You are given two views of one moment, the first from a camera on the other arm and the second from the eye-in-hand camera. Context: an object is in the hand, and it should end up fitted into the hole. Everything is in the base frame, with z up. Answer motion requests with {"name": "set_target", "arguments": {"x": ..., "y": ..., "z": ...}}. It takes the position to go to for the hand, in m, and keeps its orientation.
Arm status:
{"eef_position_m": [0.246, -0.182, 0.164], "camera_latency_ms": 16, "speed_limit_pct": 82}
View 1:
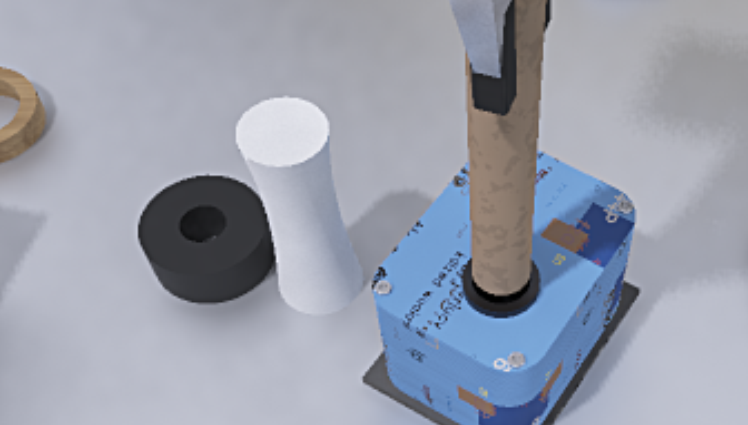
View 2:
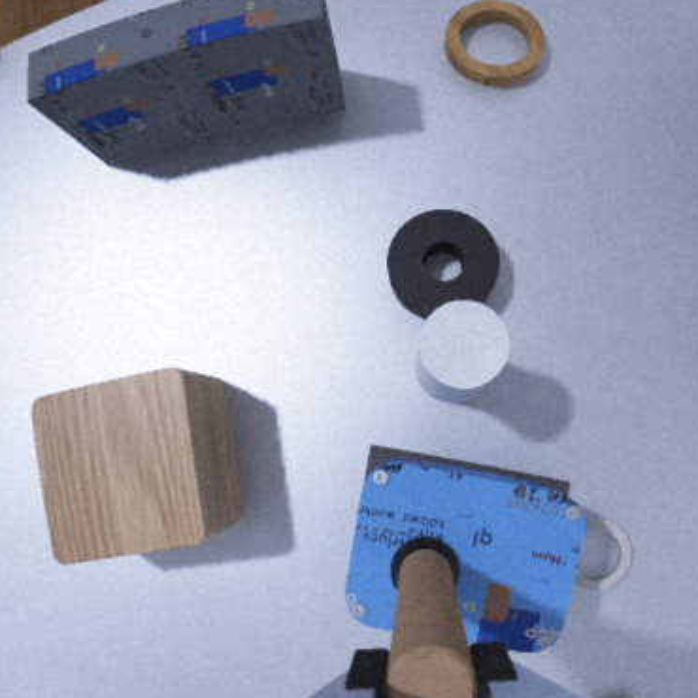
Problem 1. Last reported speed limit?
82%
